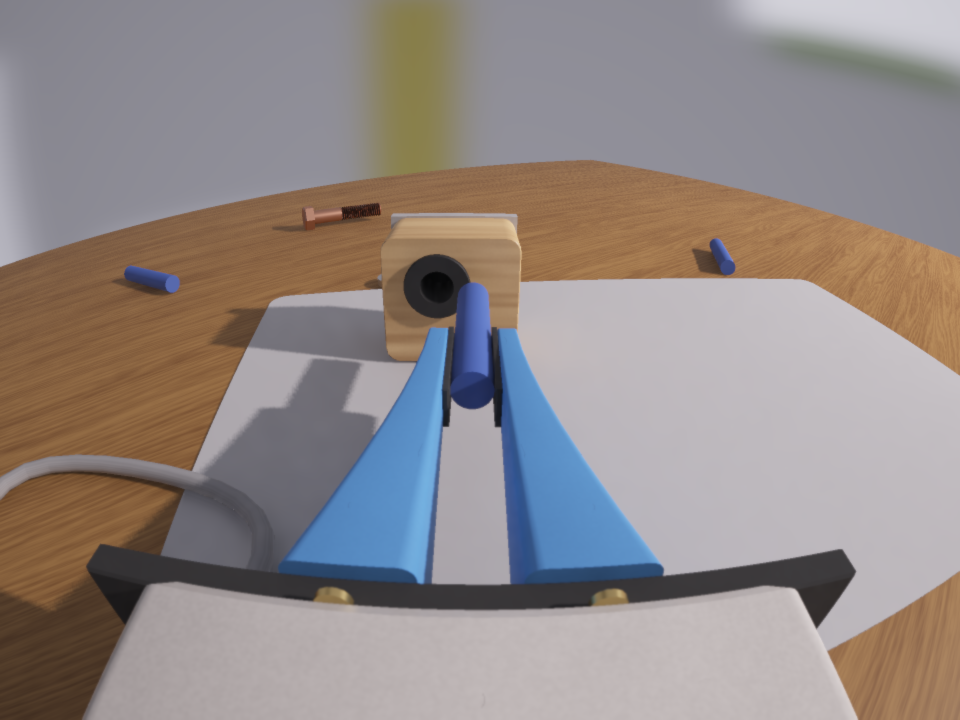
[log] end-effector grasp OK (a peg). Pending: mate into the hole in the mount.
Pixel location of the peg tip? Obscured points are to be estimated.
(473, 296)
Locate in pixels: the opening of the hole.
(436, 287)
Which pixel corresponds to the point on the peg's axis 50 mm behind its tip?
(472, 364)
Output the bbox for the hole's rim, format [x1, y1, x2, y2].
[419, 271, 453, 303]
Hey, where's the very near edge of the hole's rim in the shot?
(438, 271)
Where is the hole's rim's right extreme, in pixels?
(453, 289)
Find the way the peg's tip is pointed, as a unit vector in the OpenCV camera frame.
[-0.01, -0.47, 0.88]
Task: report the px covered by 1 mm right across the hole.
2.7
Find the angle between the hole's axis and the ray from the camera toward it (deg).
21°
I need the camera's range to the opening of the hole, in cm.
19.1 cm
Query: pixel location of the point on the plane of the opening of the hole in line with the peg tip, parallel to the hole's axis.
(473, 289)
